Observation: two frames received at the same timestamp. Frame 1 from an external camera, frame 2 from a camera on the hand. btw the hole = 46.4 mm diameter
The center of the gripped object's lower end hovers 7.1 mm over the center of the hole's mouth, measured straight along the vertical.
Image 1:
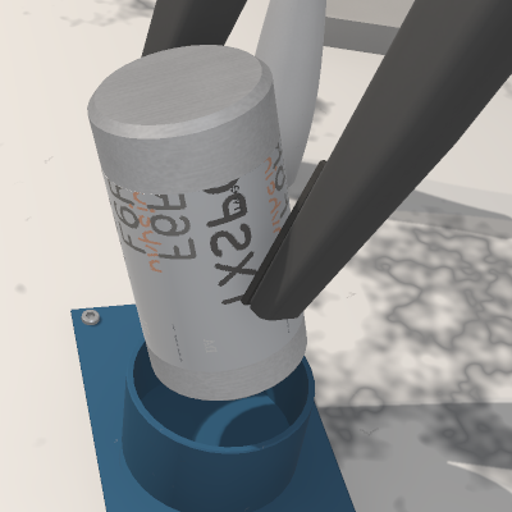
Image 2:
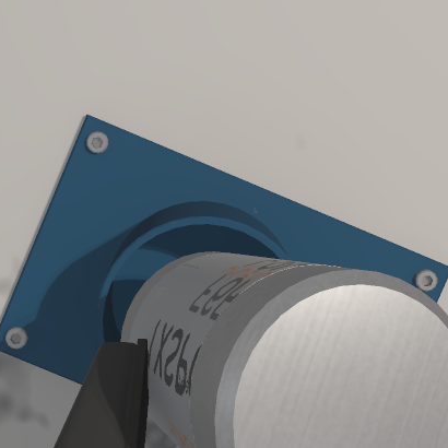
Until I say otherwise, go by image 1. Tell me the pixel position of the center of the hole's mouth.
(220, 376)
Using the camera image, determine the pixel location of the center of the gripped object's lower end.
(229, 351)
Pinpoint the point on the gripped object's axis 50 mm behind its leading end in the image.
(197, 189)
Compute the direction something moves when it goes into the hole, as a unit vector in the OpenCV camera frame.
[-0.06, 0.71, 0.71]
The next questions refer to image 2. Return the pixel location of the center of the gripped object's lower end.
(209, 343)
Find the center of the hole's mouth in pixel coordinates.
(203, 323)
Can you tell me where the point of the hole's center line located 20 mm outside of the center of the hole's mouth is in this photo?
(205, 349)
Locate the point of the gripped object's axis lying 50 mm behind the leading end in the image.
(289, 383)
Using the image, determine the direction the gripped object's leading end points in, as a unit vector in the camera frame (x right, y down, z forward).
[-0.25, 0.07, 0.97]
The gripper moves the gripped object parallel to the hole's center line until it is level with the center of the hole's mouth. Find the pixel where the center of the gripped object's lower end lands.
(208, 334)
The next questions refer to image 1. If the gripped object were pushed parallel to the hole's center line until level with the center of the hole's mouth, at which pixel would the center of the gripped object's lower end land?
(226, 370)
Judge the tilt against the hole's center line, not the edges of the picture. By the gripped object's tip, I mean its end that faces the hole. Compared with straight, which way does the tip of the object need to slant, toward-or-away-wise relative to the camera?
Away from the camera
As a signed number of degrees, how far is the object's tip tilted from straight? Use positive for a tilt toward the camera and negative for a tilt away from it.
+5.0°
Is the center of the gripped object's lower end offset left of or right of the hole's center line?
right
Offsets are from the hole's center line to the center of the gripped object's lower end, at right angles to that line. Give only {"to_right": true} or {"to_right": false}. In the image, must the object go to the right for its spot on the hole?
{"to_right": false}
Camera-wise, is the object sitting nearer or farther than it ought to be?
farther
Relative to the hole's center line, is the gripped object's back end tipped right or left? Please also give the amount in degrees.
left, 15.6°
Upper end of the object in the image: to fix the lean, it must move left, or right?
right
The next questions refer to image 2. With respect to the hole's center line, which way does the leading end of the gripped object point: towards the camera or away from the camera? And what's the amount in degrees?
away, 7.0°
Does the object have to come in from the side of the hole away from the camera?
Yes
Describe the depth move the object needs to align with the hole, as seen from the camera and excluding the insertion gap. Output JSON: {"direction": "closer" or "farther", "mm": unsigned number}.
{"direction": "closer", "mm": 3}
